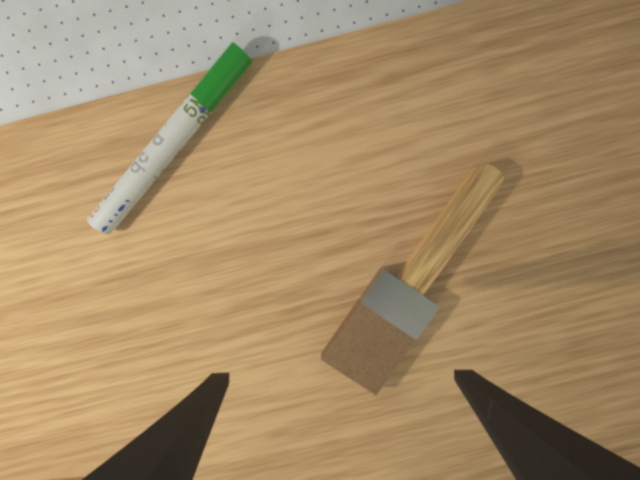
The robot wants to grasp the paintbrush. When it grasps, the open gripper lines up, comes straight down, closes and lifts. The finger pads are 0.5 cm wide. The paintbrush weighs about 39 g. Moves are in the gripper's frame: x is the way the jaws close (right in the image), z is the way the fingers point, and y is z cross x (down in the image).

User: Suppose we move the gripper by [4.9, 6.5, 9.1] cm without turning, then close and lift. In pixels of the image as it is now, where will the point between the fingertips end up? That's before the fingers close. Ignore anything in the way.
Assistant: [406, 408]

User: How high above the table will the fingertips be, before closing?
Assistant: 0.5 cm

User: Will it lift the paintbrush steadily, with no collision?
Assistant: No.
